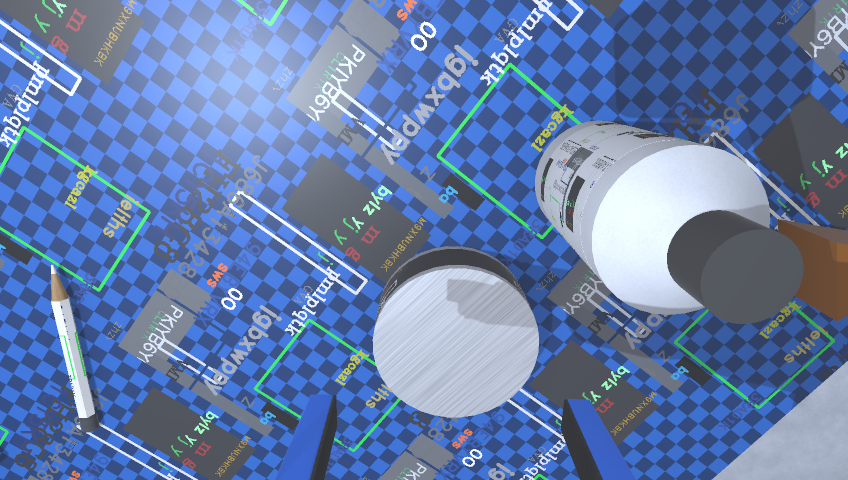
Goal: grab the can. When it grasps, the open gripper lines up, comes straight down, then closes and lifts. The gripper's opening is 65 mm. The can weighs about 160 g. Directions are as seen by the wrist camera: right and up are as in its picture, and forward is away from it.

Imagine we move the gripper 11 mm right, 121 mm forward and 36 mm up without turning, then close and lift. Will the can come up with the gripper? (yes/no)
no
